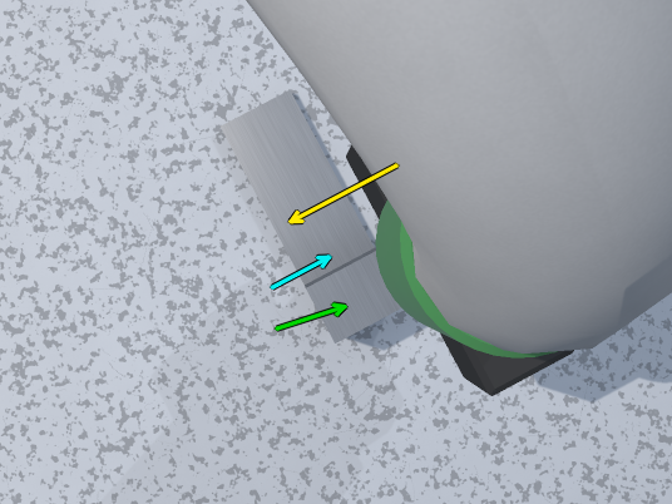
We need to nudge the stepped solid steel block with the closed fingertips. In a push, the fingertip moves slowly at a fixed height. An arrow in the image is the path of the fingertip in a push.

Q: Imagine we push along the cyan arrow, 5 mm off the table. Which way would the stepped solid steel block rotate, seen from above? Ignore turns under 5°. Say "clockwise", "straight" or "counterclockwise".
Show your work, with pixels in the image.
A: The push goes from (272, 287) to (328, 257).
In the image, it goes mostly right.
The center of mass is at (334, 255).
The push's line passes through the center of mass.
Pushing right, through the center of mass, slides it with almost no turn.
Answer: straight
